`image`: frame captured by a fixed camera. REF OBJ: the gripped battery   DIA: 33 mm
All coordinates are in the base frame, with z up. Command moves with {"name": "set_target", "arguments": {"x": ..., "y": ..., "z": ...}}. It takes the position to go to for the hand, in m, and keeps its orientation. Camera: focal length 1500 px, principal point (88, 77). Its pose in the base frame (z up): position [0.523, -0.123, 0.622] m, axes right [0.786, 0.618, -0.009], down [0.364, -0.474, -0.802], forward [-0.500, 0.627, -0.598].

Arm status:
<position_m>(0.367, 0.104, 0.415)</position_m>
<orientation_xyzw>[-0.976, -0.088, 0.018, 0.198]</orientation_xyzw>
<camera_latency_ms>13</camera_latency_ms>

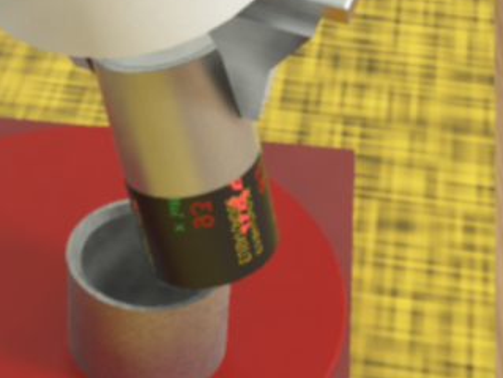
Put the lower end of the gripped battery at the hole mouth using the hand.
{"name": "set_target", "arguments": {"x": 0.351, "y": 0.100, "z": 0.407}}

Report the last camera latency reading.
13 ms
